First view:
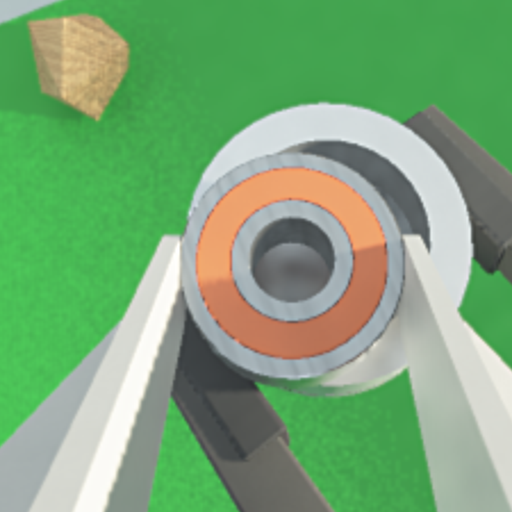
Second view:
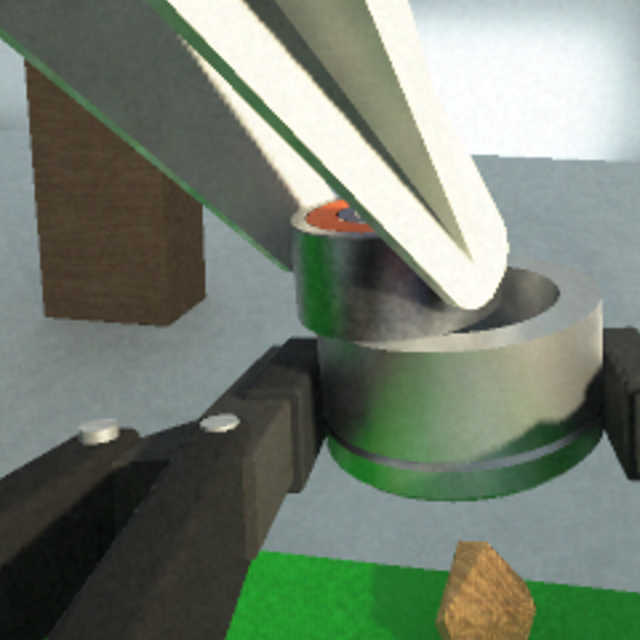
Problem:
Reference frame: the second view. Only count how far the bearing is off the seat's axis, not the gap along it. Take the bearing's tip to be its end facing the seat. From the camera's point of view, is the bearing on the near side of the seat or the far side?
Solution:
The near side.
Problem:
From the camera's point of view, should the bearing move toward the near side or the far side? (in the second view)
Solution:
Toward the far side.
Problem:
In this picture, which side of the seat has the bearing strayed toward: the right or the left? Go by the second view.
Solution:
It has strayed toward the left.
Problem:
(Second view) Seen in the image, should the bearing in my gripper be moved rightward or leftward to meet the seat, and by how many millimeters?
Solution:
Rightward, 10 mm
